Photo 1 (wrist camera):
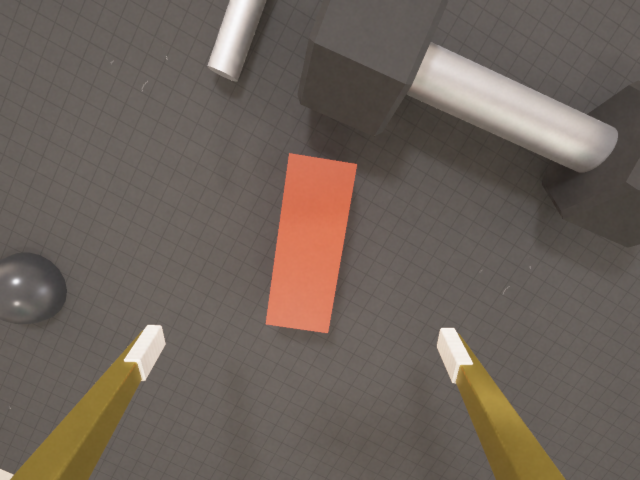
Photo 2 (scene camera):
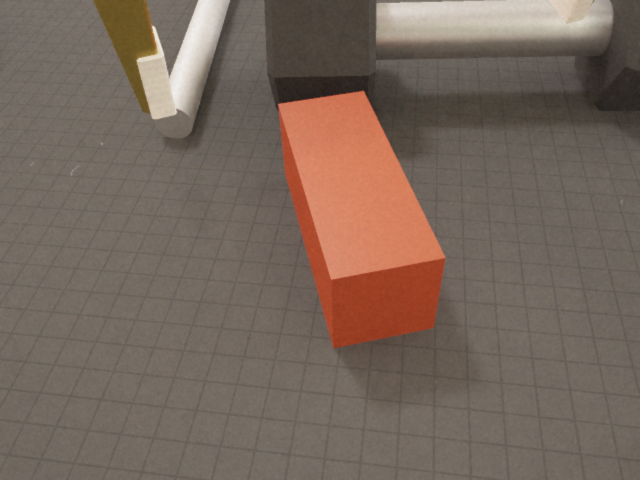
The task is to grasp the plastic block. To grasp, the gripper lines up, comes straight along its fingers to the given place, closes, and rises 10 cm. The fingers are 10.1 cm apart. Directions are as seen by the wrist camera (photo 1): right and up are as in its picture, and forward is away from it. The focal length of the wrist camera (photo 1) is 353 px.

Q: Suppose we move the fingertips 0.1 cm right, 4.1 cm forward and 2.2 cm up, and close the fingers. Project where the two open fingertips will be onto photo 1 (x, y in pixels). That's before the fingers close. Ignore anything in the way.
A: [203, 265] and [411, 267]

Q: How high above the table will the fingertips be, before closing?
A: 4.4 cm

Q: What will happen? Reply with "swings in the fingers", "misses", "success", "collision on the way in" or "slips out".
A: misses

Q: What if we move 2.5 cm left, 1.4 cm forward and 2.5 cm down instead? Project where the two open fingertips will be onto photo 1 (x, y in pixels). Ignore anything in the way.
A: [117, 386] and [364, 388]

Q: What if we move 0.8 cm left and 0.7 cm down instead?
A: [142, 354] and [416, 356]

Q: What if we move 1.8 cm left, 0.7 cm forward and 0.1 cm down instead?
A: [124, 332] and [384, 334]

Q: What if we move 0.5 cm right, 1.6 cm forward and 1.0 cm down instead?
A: [192, 348] and [435, 351]

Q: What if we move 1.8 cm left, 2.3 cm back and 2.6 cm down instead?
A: [71, 439] and [405, 441]

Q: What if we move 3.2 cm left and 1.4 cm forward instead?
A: [102, 325] and [349, 327]
